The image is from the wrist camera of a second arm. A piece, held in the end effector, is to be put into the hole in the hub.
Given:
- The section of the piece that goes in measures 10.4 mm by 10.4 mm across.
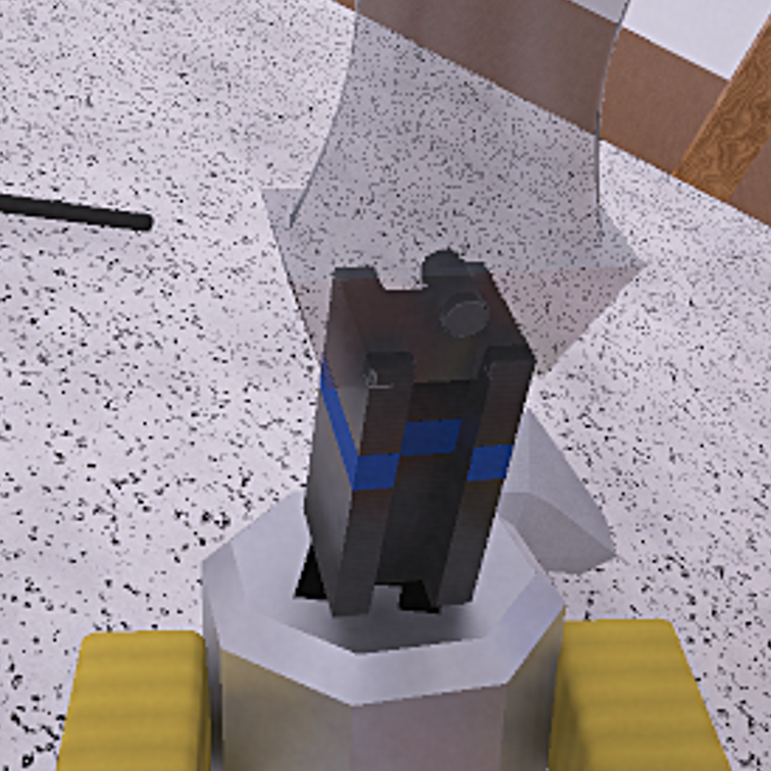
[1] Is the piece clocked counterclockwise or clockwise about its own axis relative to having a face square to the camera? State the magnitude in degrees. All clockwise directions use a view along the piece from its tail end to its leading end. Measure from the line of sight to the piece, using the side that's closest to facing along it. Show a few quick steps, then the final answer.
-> Across its leading end, its midline runs from (319, 564) to (446, 552)
Square to the camera, that would run from (319, 544) to (448, 572)
So it's rolled about 23° counterclockwise
=> 23 degrees counterclockwise
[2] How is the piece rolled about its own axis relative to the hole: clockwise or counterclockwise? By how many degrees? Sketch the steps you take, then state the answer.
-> Across its leading end, its midline runs from (319, 564) to (446, 552)
Matched to the hole, that would run from (319, 544) to (448, 572)
So it's rolled about 23° counterclockwise
=> 23 degrees counterclockwise
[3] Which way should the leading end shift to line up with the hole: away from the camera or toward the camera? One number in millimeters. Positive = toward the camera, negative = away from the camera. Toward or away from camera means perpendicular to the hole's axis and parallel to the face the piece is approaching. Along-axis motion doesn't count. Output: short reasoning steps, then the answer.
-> Leading end at (383, 558), hole at (375, 563)
Gap along the axis ≈ 1.6 mm
Pushed straight in, it lands at (383, 576)
Its miss has a component of 12.2 px toward the camera
Scale that way ≈ 7.62 px/mm
Offset = 12.2 / 7.62 = 1.6 mm
=> -1.6
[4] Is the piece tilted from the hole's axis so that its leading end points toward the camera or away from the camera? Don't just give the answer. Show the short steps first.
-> If it were straight, the piece would be seen about 56° from end-on
It's seen about 42° from end-on
Its tail end leans 56 - 42 = 14° toward the camera, so its leading end points away from the camera
=> away
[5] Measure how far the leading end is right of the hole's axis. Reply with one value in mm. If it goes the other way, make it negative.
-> 0.6
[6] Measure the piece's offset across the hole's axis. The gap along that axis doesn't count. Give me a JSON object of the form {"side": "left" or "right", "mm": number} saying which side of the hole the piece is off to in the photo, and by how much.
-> {"side": "right", "mm": 0.6}
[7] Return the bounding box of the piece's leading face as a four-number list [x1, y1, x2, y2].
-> [309, 506, 461, 615]
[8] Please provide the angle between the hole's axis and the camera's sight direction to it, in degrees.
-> 56
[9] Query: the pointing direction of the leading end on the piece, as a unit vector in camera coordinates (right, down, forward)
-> [-0.09, 0.79, 0.61]
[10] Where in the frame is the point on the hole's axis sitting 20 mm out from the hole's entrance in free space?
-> (383, 323)
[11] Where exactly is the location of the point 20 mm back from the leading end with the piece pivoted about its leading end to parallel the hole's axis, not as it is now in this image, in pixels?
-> (393, 311)
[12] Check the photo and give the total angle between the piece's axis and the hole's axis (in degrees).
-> 16
